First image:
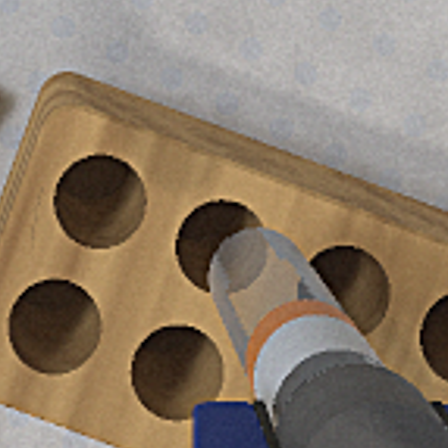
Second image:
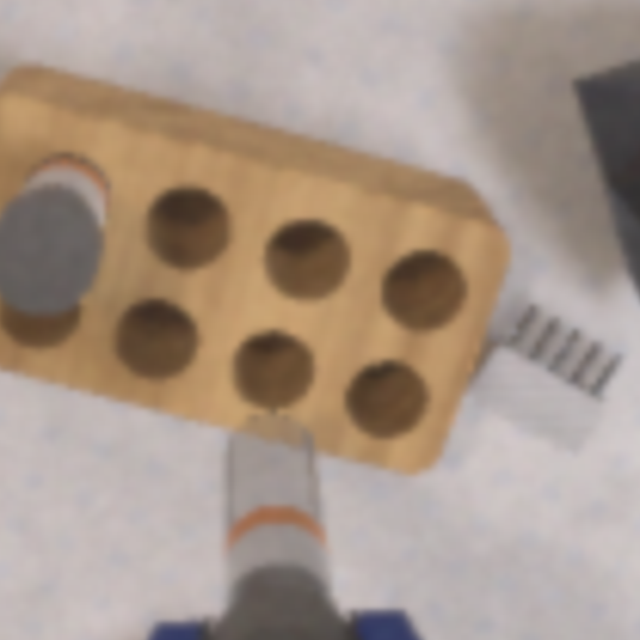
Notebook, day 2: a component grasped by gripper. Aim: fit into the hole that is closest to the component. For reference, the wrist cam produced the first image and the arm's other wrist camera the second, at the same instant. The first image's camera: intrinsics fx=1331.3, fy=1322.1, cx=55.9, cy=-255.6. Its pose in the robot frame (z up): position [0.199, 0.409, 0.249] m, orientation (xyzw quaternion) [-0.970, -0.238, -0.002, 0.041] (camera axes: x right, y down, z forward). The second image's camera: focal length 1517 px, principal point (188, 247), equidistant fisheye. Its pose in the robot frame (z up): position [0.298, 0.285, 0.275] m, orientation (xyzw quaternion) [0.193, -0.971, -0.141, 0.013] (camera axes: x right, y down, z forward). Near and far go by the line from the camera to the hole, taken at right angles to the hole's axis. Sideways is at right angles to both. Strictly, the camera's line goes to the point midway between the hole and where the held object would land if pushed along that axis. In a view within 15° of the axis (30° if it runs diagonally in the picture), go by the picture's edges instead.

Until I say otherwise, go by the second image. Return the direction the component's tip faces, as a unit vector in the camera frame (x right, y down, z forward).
[0.03, -0.30, 0.95]
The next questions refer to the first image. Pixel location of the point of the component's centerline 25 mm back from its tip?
(293, 339)
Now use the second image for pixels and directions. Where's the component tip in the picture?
(270, 450)
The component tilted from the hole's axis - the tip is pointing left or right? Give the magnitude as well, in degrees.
0°
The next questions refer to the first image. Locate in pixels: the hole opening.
(222, 247)
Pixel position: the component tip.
(257, 276)
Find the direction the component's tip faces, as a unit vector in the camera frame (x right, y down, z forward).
[-0.02, 0.10, 1.00]
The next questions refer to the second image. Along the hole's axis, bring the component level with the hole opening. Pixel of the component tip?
(267, 389)
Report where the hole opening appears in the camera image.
(272, 370)
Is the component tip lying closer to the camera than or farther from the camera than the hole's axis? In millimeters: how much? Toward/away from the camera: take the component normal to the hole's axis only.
3.5 mm farther
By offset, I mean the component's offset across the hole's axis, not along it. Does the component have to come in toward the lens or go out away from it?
in
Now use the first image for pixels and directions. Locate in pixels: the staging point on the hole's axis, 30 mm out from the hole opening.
(254, 312)
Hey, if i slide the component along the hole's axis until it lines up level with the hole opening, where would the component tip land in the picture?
(229, 224)
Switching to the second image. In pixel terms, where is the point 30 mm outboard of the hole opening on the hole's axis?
(277, 439)
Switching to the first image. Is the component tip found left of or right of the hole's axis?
Right
